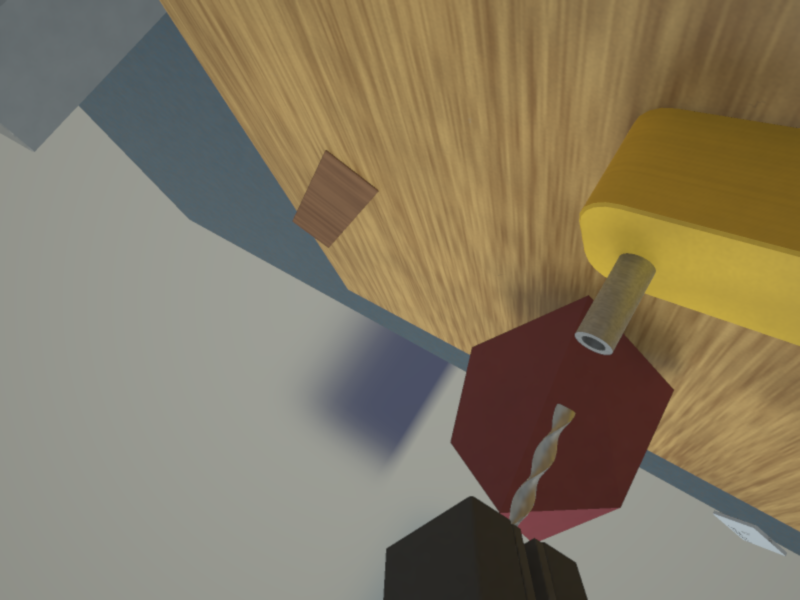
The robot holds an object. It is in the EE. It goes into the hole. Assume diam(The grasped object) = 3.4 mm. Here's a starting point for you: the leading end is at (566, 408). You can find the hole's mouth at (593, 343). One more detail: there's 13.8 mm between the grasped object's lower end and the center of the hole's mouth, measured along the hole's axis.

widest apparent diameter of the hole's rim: 27 px
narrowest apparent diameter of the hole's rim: 9 px
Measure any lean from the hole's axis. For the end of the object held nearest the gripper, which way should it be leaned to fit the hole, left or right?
left
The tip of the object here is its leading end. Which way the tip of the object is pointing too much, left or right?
It points too much to the left.
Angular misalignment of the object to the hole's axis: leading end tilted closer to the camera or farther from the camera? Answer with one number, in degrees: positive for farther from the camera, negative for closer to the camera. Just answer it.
+1
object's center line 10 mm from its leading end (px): (542, 460)
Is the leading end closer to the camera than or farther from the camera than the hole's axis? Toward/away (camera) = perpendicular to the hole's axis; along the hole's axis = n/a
closer
